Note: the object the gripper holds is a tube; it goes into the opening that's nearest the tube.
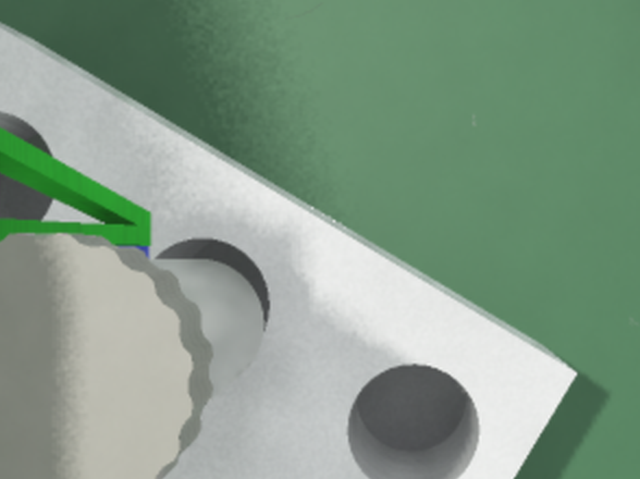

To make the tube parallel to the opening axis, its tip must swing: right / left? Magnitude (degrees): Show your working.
Tip at [198, 324]
50 mm back along its center line: [134, 349]
If it were straight, that would be at [127, 357]
The difference has a component of 6.7 px right
At about 8.64 px/mm, that's 6.7 / 8.64 = 0.8 mm
Its rear end leans asin(0.8 / 50) = 1° that way, so its tip points left
Answer: right, 1 deg
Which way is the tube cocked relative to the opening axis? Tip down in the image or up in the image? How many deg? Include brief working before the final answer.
Tip at [198, 324]
50 mm back along its center line: [134, 349]
If it were straight, that would be at [127, 357]
The difference has a component of 8.6 px up in the image
At about 8.58 px/mm, that's 8.6 / 8.58 = 1.0 mm
Its rear end leans asin(1.0 / 50) = 1° that way, so its tip points down in the image
Answer: down, 1 deg
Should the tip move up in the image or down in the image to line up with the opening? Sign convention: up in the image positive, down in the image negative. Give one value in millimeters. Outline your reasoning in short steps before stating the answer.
Tip at [198, 324], opening at [202, 304]
Gap along the axis ≈ 5.0 mm
Pushed straight in, it lands at [203, 321]
Its miss has a component of 17.1 px down in the image
Scale that way ≈ 6.19 px/mm
Offset = 17.1 / 6.19 = 2.8 mm
Answer: 2.8
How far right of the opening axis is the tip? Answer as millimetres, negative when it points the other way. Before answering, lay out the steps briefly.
Tip at [198, 324], opening at [202, 304]
Gap along the axis ≈ 5.0 mm
Pushed straight in, it lands at [203, 321]
Its miss has a component of 1.0 px right
Scale that way ≈ 6.22 px/mm
Offset = 1.0 / 6.22 = 0.2 mm
Answer: 0.2
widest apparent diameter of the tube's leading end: 119 px
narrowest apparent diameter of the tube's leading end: 117 px
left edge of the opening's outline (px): [135, 304]
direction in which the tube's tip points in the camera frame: [-0.04, -0.01, 1.00]
